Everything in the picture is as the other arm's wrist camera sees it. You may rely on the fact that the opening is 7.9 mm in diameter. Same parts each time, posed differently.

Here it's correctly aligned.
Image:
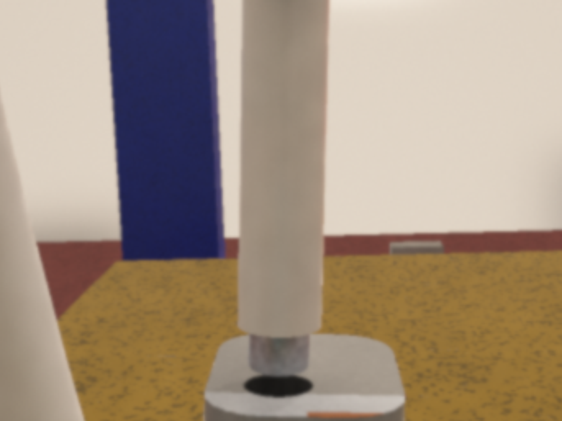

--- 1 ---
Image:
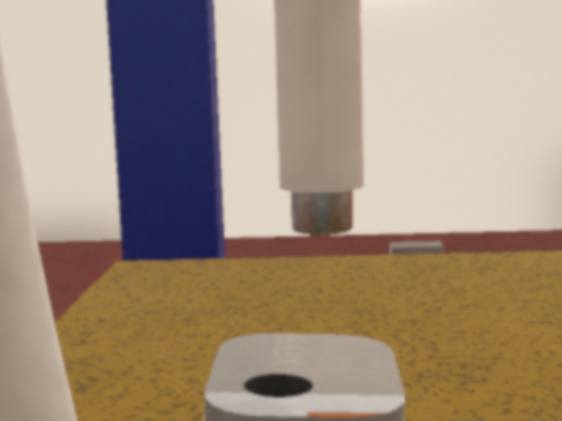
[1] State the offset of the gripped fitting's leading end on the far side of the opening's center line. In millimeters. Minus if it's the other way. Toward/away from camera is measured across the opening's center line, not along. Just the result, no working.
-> 0.6

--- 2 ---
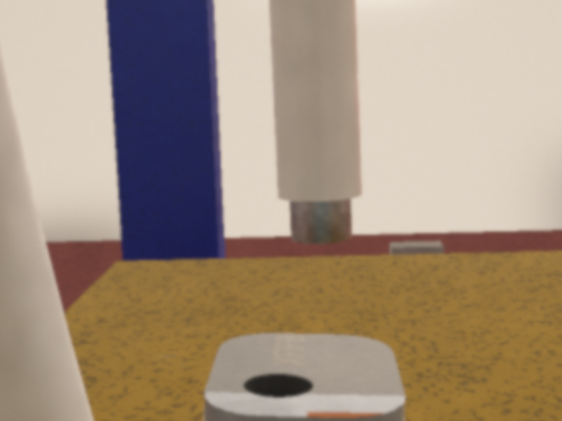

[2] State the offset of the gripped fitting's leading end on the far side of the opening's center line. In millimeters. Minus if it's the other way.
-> 0.5

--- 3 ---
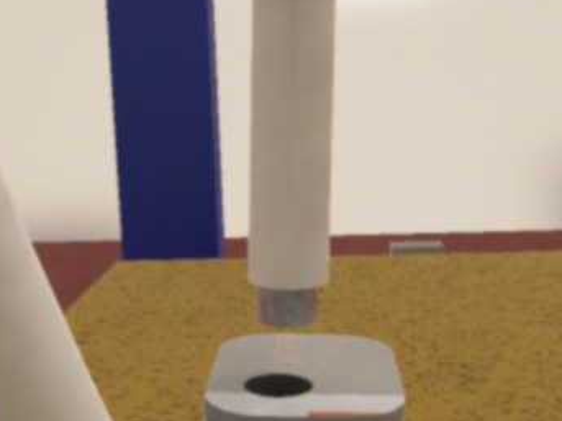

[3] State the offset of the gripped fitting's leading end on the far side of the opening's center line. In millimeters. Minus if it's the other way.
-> 4.6

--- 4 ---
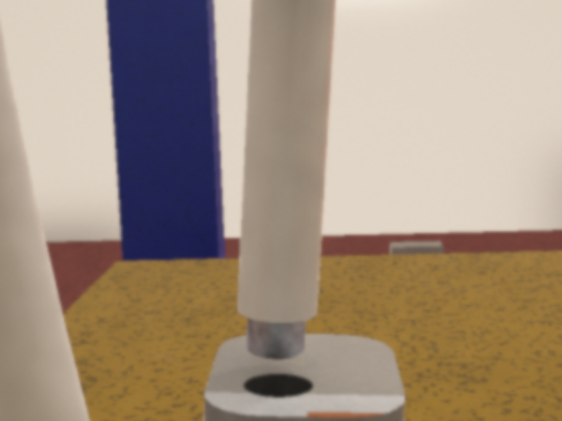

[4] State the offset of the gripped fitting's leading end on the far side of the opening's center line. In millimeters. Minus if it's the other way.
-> 4.9

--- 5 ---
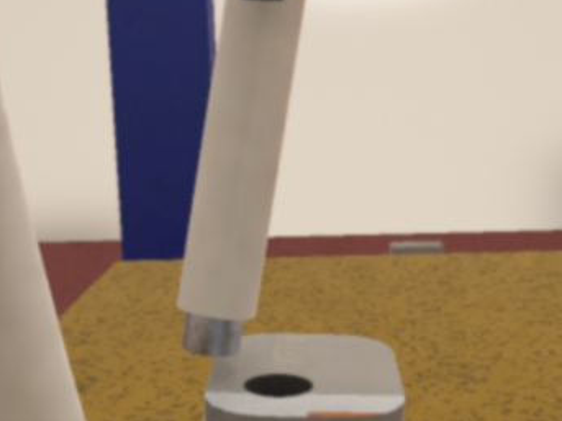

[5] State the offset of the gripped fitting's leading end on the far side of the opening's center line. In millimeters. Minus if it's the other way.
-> 7.1

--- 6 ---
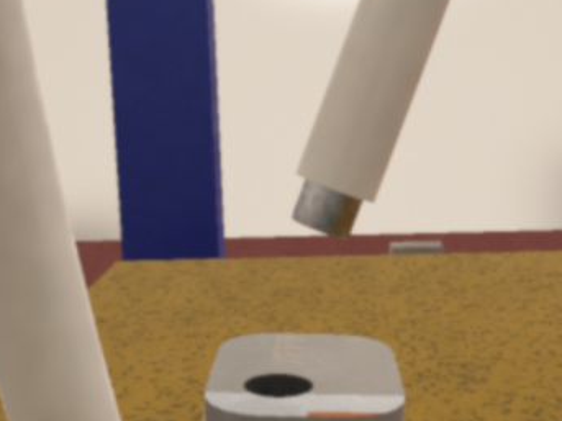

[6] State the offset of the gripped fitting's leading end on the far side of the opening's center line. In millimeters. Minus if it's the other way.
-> 0.6
